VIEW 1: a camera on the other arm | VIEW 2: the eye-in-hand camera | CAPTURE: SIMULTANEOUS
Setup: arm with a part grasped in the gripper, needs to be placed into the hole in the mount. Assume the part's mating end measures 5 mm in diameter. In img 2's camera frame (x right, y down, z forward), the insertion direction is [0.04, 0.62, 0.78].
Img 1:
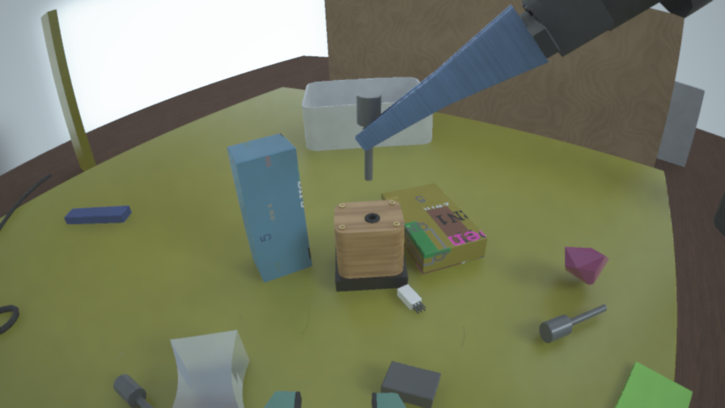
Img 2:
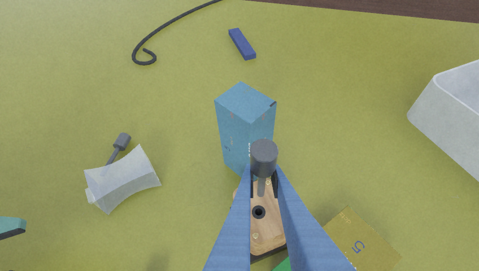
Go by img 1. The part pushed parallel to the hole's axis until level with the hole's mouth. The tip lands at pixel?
(369, 216)

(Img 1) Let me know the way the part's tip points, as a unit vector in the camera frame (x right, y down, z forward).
[0.01, 0.84, 0.54]

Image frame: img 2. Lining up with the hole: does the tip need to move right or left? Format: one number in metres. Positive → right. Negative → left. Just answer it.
-0.001

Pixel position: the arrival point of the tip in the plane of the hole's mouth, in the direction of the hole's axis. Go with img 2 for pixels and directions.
(259, 209)

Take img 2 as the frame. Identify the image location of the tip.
(260, 193)

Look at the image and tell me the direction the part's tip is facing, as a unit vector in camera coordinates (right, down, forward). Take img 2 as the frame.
[0.04, 0.59, 0.81]

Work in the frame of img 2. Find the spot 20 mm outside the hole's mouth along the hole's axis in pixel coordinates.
(259, 200)

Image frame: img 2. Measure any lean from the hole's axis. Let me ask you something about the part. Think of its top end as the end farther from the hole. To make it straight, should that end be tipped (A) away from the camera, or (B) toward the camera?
A

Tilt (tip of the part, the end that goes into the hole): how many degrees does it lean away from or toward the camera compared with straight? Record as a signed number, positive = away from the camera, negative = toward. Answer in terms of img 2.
2°

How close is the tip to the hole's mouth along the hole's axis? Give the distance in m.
0.027 m

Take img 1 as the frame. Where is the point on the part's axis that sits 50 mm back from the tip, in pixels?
(368, 102)

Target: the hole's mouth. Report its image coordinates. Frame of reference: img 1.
(372, 217)

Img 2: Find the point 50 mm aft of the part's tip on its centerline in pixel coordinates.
(263, 154)

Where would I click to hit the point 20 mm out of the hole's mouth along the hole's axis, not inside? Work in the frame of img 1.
(371, 190)

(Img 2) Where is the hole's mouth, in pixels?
(258, 211)

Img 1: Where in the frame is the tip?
(368, 179)

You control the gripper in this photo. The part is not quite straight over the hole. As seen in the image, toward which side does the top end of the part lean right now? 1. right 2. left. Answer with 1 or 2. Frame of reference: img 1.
1

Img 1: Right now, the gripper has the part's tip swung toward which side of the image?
Left
